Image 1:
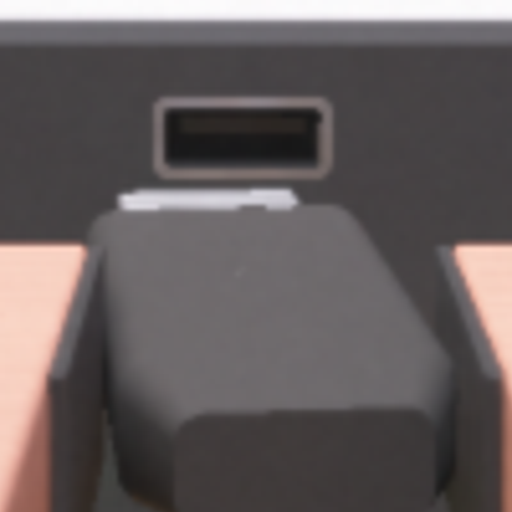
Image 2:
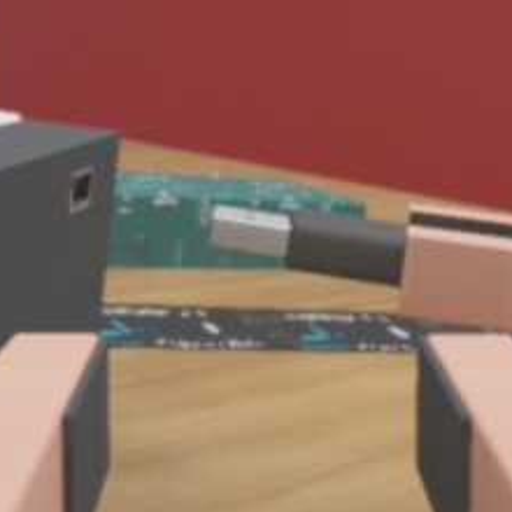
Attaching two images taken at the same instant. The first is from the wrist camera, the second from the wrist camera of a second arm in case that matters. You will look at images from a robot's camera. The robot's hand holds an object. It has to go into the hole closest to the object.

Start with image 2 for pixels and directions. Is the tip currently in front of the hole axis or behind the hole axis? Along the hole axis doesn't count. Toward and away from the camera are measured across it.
in front
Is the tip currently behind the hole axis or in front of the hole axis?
in front
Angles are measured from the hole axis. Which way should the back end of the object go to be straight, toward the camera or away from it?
Toward the camera, by 7°.
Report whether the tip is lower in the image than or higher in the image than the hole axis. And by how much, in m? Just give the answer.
0.003 m lower
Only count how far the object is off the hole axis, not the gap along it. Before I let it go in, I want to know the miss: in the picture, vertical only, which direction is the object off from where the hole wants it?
Down
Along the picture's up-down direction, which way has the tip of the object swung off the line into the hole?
Upward
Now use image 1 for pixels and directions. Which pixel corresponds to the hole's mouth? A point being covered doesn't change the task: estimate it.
(242, 137)
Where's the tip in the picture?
(206, 222)
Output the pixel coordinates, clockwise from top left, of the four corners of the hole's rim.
(164, 107), (321, 107), (320, 168), (164, 167)
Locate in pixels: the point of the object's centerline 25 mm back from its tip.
(246, 322)
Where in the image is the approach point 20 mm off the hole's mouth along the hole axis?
(242, 183)
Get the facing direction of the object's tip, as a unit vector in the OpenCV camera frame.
[-0.10, -0.16, 0.98]
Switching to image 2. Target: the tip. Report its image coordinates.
(212, 224)
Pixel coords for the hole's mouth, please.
(81, 189)
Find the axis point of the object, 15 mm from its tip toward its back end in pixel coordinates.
(307, 240)
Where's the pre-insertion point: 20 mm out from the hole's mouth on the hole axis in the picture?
(205, 205)
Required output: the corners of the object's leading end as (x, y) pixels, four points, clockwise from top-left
(215, 205), (211, 233), (208, 245), (213, 215)
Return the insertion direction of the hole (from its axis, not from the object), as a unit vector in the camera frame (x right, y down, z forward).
[-0.99, -0.13, 0.11]
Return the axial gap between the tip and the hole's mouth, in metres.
0.022
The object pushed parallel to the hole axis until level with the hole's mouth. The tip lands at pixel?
(76, 206)
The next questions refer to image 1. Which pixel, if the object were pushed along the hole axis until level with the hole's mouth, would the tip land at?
(210, 168)
